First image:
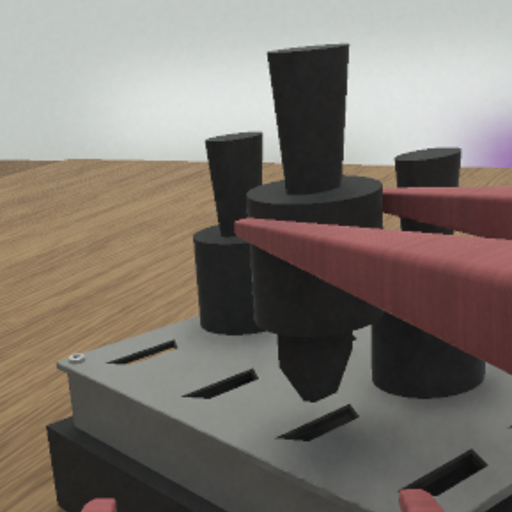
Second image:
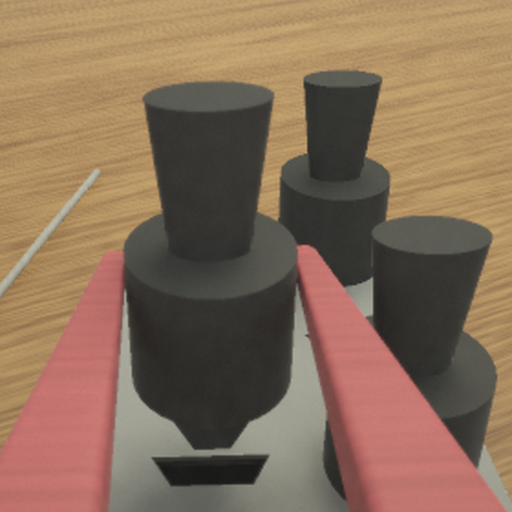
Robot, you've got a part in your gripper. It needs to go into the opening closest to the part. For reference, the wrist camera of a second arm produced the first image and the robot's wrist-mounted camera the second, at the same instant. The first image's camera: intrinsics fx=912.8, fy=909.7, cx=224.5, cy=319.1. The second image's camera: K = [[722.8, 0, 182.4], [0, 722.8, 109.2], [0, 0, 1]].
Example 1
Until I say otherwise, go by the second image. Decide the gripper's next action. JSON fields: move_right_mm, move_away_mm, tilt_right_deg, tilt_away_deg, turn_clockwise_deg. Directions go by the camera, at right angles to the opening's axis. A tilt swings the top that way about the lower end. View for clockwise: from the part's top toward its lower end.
{"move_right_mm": -0.1, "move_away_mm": -0.3, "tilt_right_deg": 0, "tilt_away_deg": 0, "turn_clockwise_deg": 0}
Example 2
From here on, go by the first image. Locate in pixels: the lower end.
(322, 396)
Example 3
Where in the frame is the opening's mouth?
(324, 424)
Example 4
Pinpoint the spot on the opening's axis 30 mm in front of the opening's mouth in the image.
(320, 327)
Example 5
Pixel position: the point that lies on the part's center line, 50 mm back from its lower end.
(315, 226)
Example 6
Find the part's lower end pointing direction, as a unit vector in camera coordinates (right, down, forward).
[0.07, 0.94, 0.33]
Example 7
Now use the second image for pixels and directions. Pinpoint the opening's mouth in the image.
(211, 470)
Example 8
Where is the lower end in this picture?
(212, 444)
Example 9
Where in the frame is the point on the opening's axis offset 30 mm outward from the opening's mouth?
(211, 383)
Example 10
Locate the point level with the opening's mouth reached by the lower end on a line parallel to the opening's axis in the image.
(212, 469)
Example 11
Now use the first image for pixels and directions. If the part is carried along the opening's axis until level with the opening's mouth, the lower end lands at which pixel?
(323, 424)
